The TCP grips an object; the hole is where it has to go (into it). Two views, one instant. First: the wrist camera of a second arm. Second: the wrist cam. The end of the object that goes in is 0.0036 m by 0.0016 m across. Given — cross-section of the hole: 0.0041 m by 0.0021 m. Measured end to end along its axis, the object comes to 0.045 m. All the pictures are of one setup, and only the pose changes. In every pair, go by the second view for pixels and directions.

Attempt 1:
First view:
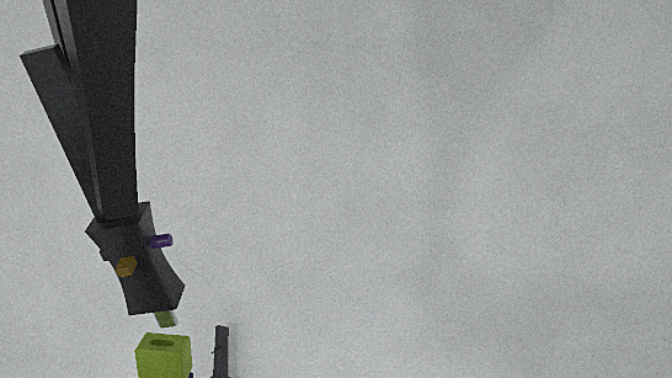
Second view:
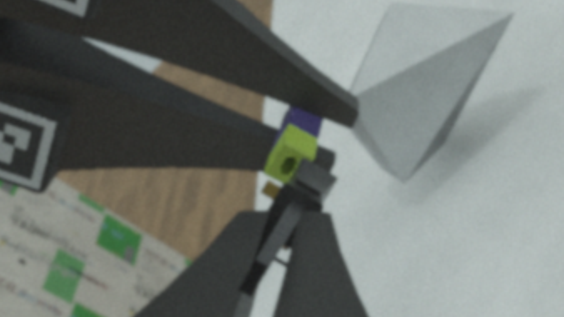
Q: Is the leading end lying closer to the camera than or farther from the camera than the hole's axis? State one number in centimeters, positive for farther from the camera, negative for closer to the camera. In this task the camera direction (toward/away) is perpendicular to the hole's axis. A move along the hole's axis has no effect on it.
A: 0.10

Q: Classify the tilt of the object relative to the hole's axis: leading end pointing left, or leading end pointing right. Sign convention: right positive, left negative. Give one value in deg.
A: 6

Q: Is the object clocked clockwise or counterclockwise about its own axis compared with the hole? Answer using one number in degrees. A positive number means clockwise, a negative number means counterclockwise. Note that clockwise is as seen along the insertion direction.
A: -1

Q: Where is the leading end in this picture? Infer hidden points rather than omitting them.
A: [313, 179]

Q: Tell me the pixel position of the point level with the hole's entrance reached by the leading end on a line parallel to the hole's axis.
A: [313, 178]

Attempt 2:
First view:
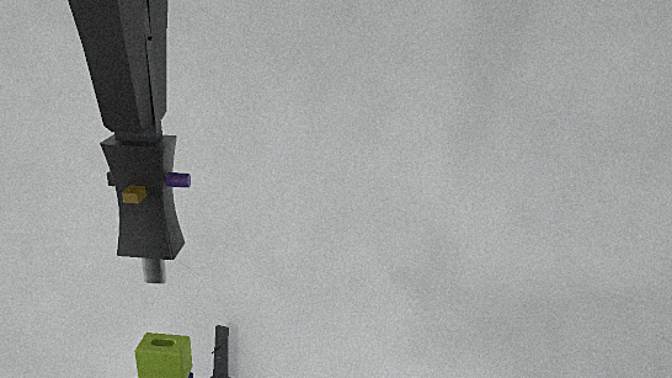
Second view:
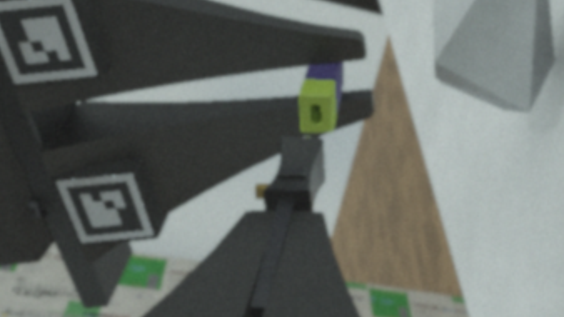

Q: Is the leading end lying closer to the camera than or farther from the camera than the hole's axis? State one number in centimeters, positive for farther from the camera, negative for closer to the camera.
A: 0.00

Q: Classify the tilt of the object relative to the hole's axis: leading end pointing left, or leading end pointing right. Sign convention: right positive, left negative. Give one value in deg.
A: 0

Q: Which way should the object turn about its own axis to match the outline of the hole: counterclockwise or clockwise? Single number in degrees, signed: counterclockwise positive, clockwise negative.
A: 0

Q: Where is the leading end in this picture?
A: [307, 144]

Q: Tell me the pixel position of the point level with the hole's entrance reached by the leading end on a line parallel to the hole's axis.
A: [315, 114]

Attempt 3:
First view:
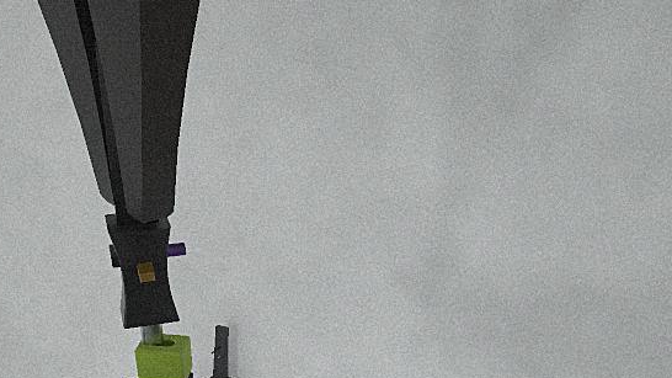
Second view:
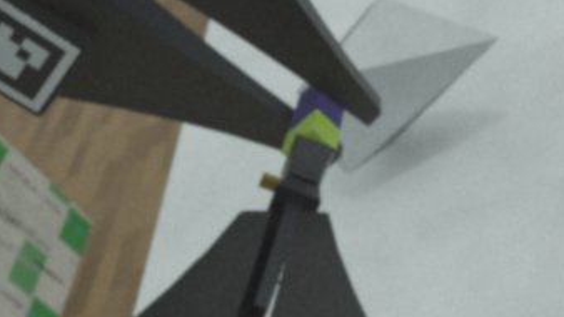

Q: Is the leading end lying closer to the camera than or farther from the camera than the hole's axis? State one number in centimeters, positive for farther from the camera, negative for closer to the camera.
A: -0.15

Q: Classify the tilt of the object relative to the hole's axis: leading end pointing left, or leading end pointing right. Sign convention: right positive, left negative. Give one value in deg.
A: 2

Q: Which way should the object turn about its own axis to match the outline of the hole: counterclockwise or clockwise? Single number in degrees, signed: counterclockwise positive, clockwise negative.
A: -25

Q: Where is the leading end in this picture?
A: [313, 145]

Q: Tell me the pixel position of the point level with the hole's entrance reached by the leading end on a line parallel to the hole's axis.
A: [313, 145]

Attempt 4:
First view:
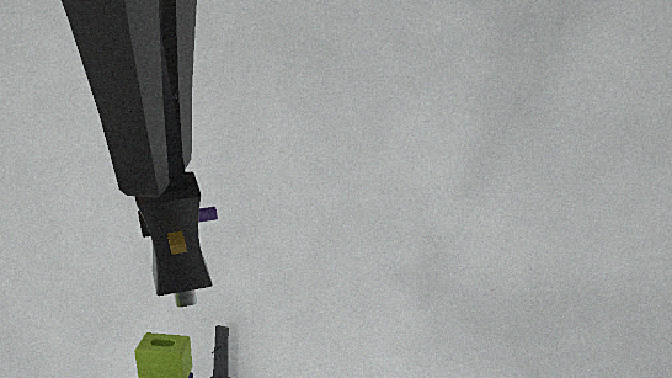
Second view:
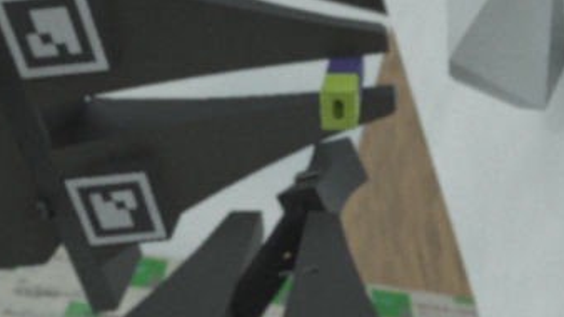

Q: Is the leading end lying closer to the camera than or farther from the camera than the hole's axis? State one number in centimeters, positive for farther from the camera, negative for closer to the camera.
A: 0.32

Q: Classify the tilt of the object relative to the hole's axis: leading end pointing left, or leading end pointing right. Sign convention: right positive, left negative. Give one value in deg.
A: 13

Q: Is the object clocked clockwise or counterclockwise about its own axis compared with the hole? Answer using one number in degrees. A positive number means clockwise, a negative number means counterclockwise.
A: -22

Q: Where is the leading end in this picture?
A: [352, 147]

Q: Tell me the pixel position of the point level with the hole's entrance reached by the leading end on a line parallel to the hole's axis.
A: [354, 129]

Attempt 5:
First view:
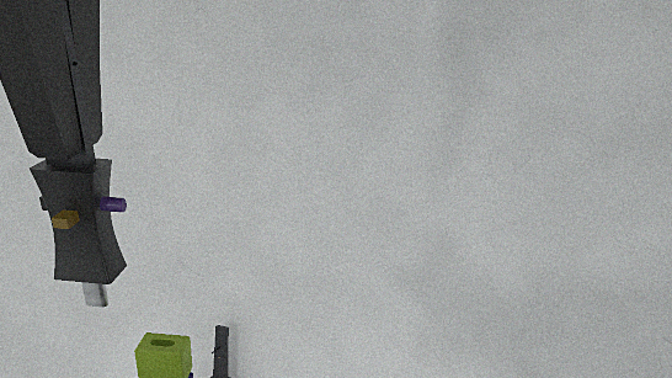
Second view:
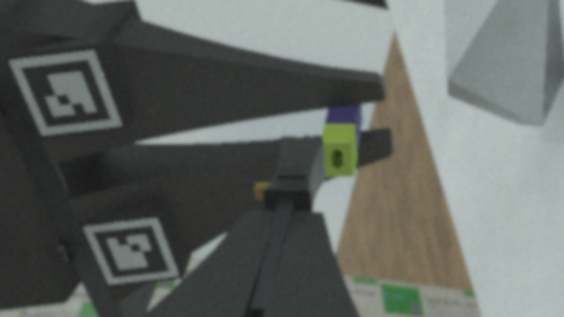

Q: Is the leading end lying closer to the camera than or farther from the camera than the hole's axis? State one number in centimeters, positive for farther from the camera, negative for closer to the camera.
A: -0.72

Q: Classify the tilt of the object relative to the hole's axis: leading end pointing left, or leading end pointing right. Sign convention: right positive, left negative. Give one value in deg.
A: 0

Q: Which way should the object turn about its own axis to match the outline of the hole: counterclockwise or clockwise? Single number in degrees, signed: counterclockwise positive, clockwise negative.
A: 1

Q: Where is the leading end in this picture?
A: [307, 143]

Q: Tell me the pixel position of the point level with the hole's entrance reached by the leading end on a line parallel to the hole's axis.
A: [313, 119]
